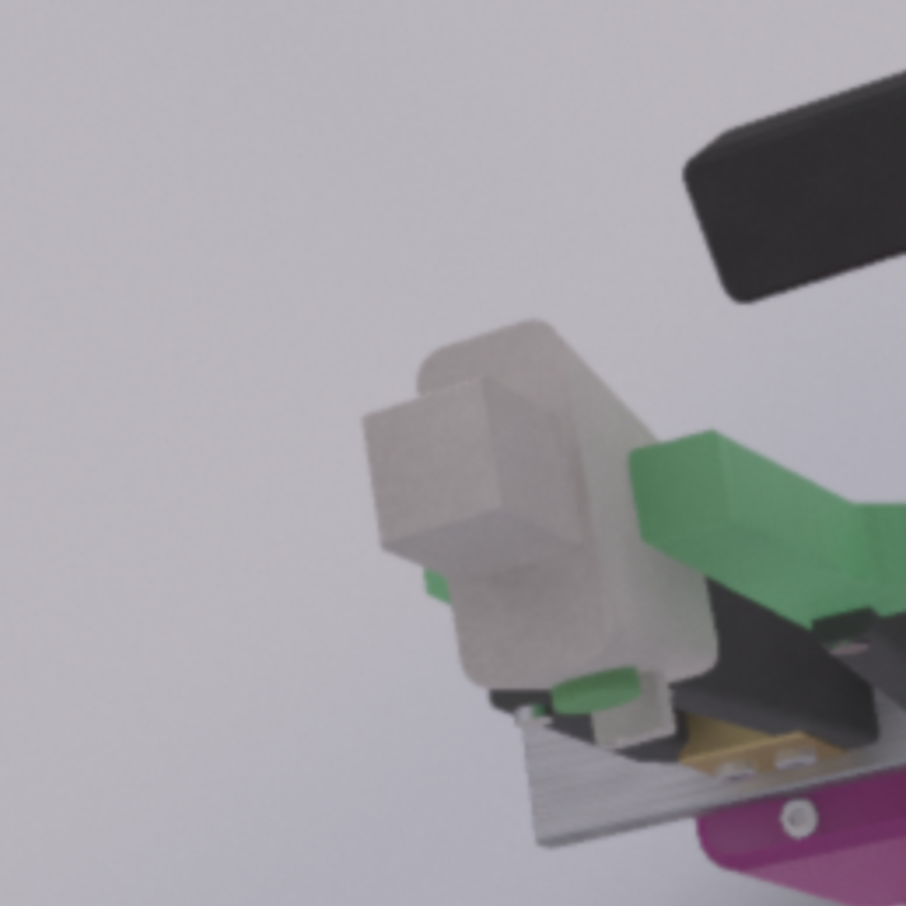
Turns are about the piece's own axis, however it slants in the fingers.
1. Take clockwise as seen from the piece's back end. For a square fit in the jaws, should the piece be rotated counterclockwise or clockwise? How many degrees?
2.6 degrees counterclockwise

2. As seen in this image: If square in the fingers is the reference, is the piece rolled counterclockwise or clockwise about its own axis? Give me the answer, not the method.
counterclockwise

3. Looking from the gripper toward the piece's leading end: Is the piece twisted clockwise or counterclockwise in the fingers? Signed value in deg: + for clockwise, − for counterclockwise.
+2.6
